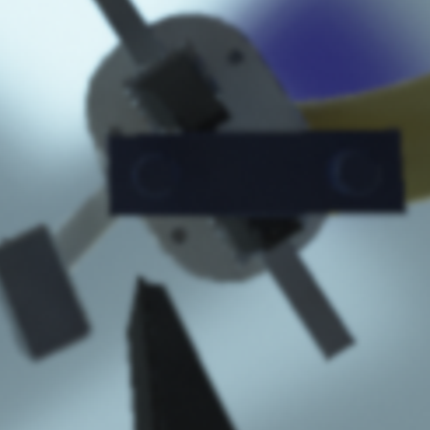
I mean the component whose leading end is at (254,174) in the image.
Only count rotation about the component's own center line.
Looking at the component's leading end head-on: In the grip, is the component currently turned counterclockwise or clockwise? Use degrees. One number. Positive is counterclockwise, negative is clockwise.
-31
